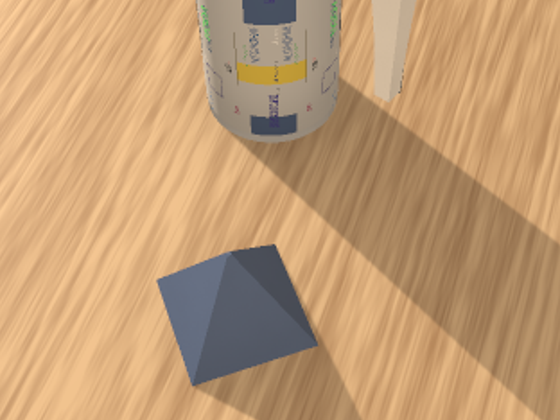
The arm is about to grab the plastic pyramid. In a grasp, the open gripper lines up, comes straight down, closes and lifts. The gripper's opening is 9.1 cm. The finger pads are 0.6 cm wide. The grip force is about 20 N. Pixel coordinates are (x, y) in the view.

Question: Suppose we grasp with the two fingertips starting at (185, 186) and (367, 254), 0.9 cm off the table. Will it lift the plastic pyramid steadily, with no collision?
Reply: No
